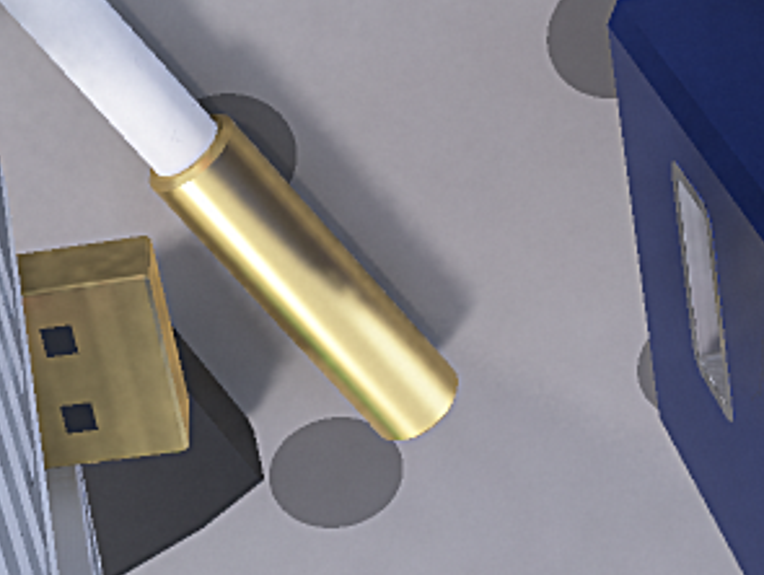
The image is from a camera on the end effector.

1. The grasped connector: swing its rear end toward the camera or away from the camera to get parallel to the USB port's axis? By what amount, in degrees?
Toward, 5°

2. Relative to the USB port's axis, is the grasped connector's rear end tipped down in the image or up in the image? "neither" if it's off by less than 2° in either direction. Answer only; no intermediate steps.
Up

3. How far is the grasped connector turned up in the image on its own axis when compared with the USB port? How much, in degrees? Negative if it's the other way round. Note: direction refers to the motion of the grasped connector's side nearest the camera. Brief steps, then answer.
Across its tip, its midline runs from (149, 253) to (190, 428)
Matched to the USB port, that would run from (149, 252) to (190, 429)
So it's rolled about 1° down in the image
So: -1

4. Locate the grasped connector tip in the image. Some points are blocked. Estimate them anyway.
(170, 342)

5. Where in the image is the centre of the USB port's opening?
(702, 291)

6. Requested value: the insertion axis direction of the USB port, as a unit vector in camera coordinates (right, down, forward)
[0.97, -0.22, -0.08]

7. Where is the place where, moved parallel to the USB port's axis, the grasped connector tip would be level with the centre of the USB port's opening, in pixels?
(688, 233)

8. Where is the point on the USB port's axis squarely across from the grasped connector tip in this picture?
(182, 400)

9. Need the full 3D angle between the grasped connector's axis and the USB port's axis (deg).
6°
